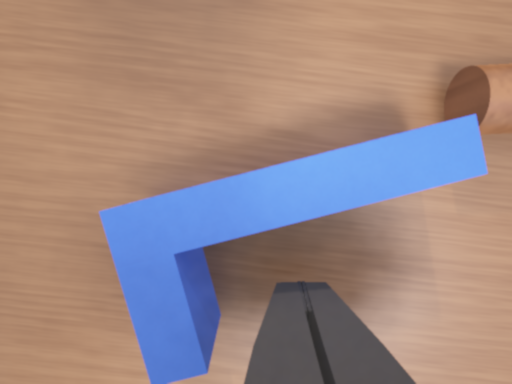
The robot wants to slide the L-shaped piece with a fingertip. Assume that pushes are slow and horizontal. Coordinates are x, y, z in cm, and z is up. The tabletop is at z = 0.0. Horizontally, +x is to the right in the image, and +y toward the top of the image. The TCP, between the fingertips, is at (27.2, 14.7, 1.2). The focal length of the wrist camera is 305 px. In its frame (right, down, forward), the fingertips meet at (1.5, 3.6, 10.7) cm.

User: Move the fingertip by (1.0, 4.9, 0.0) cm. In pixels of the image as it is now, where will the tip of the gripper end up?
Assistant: (330, 151)

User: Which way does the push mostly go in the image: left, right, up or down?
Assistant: up

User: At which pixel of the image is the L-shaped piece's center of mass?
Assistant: (258, 216)

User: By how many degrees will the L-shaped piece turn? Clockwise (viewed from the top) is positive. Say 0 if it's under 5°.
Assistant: -20

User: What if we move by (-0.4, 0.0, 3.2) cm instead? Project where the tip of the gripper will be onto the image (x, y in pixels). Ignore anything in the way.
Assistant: (304, 347)
